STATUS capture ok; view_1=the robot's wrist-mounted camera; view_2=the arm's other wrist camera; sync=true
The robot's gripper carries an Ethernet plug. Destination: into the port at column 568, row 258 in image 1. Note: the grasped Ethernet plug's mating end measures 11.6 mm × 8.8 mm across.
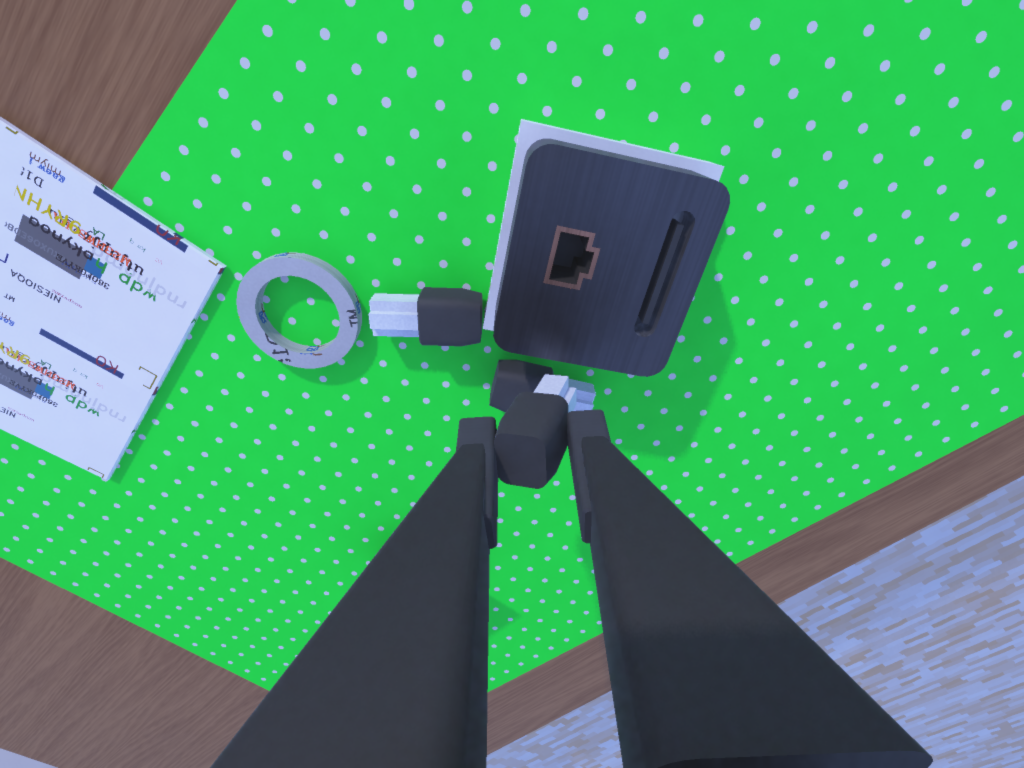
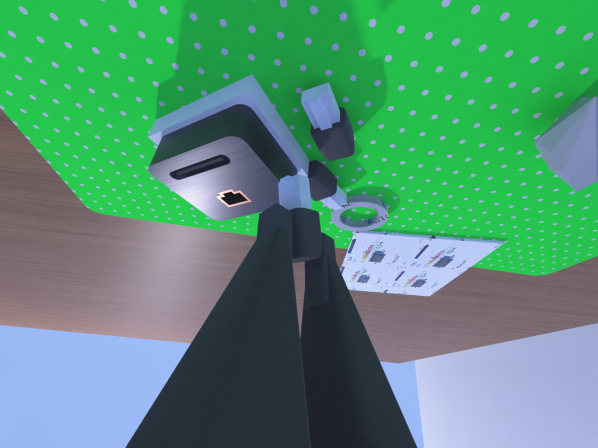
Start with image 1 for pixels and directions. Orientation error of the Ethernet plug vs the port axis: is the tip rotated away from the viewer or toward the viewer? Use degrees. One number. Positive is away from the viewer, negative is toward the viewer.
7
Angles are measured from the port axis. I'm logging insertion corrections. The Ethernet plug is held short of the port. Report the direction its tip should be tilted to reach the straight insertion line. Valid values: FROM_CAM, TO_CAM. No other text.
TO_CAM
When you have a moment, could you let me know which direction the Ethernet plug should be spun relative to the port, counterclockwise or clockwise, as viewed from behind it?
Clockwise
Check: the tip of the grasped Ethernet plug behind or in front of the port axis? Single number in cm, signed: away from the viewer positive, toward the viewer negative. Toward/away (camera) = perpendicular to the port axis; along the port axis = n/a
3.58
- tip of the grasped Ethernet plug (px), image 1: (557, 393)
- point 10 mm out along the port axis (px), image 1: (572, 270)
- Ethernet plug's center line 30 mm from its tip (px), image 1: (525, 452)
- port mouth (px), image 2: (234, 199)
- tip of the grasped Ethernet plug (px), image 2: (293, 180)
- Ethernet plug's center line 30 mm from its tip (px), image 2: (299, 250)
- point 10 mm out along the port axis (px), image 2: (230, 216)
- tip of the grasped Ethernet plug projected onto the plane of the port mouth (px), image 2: (293, 173)
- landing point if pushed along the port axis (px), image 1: (556, 387)
